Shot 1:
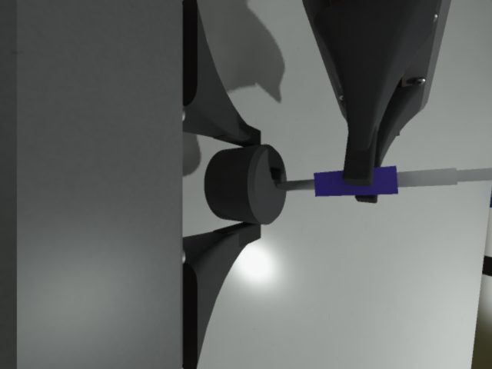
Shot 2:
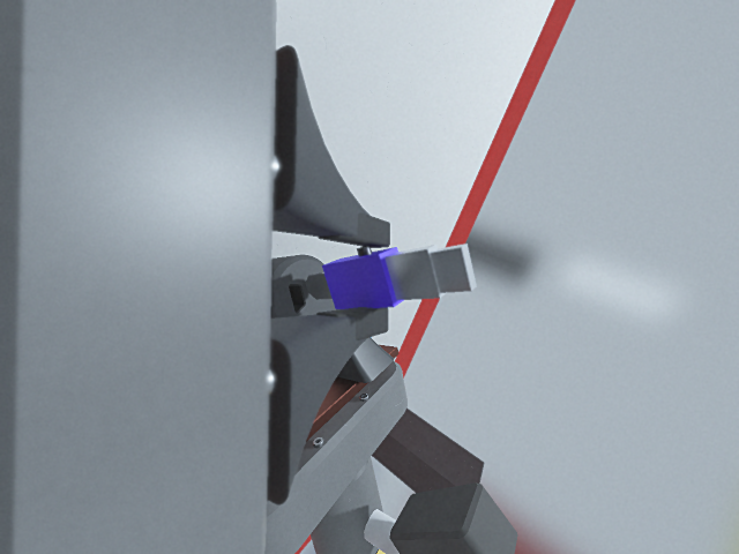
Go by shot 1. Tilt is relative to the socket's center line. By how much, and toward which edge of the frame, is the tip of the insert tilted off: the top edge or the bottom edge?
3° toward the bottom edge

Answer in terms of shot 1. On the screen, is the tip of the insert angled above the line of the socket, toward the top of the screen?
No

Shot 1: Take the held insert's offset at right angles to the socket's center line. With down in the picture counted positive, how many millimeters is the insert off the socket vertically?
6.9 mm

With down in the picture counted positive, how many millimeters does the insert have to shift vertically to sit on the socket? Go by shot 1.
-6.9 mm

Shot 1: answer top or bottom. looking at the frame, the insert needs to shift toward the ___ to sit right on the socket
top

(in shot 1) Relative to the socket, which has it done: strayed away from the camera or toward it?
away

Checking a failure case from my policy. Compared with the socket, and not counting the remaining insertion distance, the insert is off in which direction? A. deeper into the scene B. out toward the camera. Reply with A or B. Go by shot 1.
A

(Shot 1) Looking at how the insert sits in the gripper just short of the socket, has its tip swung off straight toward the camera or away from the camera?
Its tip has swung 5° toward the camera.
